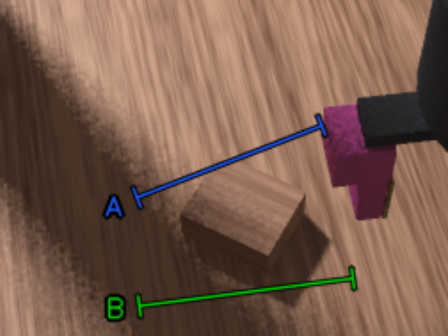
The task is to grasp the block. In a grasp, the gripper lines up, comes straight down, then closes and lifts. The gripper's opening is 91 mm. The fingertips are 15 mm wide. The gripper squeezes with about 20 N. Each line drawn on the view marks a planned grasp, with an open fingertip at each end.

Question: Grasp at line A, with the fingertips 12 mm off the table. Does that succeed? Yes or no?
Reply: No
